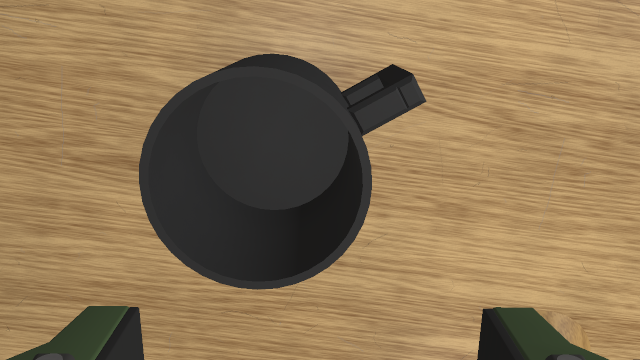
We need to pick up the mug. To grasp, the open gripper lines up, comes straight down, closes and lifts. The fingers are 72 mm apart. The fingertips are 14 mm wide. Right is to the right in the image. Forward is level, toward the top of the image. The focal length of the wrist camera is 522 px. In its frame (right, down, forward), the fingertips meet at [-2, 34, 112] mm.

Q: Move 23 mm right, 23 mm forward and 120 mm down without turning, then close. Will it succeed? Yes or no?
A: Yes

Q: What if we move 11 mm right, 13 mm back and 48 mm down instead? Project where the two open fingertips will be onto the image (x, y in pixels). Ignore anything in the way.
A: [230, 283] and [463, 284]

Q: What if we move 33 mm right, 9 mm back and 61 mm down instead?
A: [304, 253] and [521, 254]

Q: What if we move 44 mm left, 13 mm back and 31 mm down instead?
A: [23, 312] and [284, 313]
